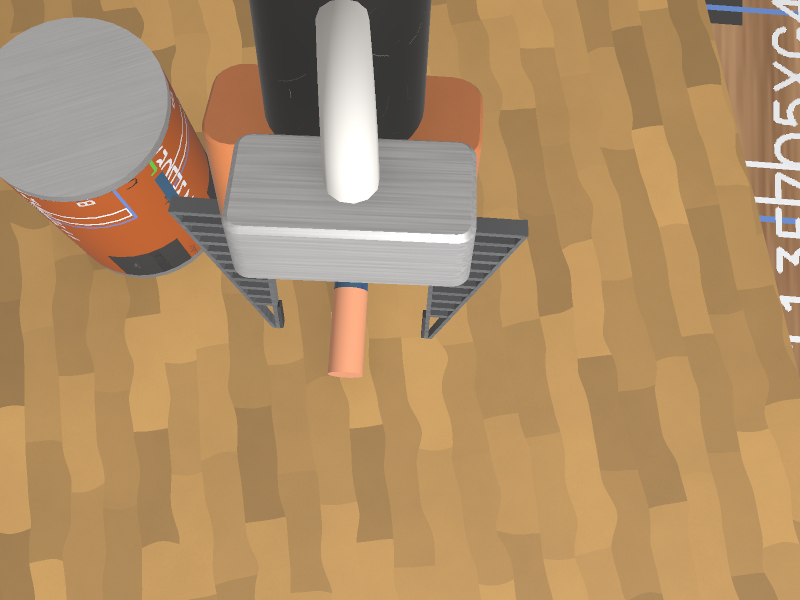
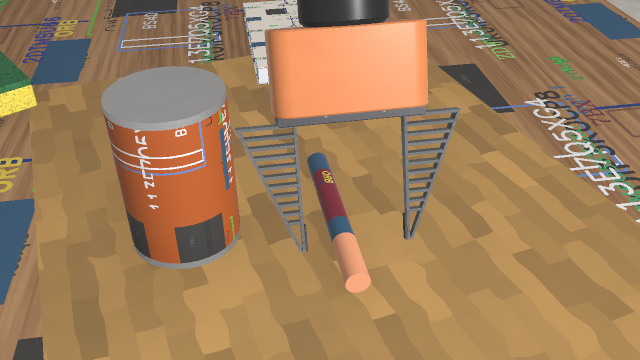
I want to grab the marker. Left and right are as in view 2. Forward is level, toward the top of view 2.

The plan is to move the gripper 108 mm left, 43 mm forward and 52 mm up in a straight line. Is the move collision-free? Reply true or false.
false
